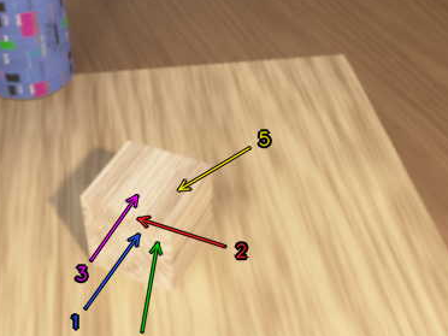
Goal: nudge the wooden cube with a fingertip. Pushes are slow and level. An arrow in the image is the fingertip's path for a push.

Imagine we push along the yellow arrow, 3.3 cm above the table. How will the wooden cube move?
It slides along with almost no turn.
